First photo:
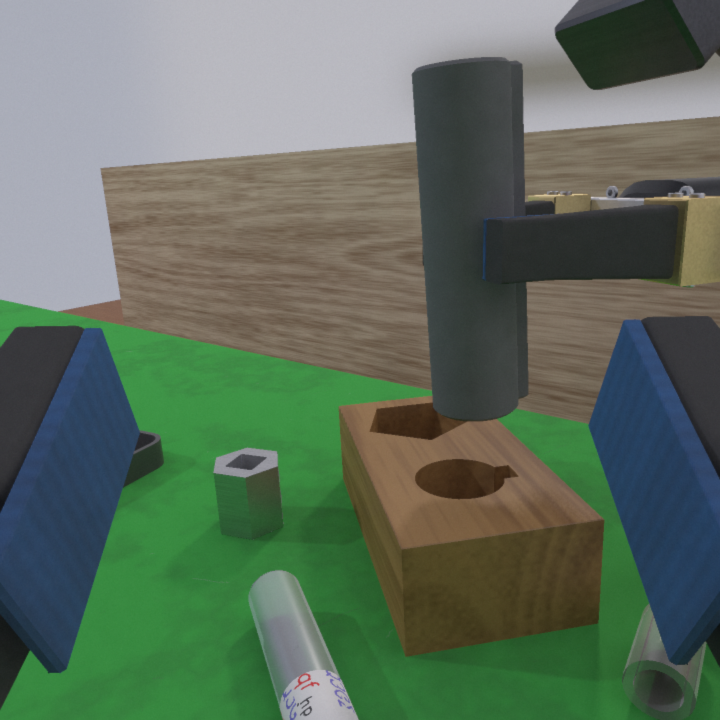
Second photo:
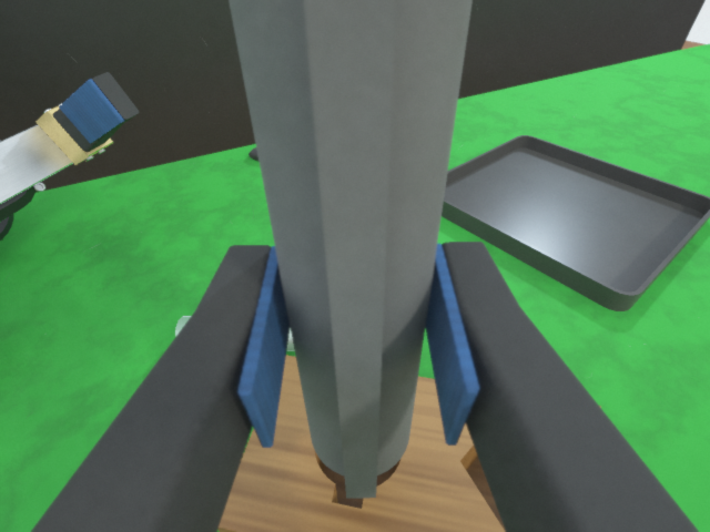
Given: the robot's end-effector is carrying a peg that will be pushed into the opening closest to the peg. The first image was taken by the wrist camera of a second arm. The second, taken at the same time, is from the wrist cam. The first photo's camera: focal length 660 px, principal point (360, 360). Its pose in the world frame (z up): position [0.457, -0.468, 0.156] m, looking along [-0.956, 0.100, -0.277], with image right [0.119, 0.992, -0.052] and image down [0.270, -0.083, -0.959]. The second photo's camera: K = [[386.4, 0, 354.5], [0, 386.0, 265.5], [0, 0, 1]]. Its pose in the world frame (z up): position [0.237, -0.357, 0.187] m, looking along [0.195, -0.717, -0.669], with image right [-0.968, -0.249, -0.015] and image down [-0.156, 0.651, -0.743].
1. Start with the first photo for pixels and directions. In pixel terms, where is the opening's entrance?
(459, 477)
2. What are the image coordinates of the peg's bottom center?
(475, 406)
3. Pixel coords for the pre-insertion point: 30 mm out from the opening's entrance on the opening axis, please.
(458, 396)
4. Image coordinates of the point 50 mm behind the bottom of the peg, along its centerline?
(469, 261)
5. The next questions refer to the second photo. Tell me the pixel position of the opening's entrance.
(358, 441)
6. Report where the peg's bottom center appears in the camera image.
(360, 428)
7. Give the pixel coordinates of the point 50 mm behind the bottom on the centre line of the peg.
(357, 308)
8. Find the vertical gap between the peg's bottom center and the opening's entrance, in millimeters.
25 mm
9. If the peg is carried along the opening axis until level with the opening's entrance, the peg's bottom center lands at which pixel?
(360, 462)
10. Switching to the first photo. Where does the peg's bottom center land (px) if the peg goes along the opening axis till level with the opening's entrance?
(475, 473)
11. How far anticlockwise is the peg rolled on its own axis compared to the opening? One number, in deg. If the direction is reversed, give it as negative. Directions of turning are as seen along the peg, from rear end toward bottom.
12
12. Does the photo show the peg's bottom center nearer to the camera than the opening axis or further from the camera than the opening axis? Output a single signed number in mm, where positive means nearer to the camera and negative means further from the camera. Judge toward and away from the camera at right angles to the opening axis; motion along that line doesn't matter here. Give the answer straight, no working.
-4
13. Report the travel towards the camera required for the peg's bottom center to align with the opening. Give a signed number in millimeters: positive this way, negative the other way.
4
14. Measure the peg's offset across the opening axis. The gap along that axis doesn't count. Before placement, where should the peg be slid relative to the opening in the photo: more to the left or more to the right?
It should be slid more to the left.
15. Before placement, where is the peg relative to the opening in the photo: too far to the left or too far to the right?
It's too far to the right.
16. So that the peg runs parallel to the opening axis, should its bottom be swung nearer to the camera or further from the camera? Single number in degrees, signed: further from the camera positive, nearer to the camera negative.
-1
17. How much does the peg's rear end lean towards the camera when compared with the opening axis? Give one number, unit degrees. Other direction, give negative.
1
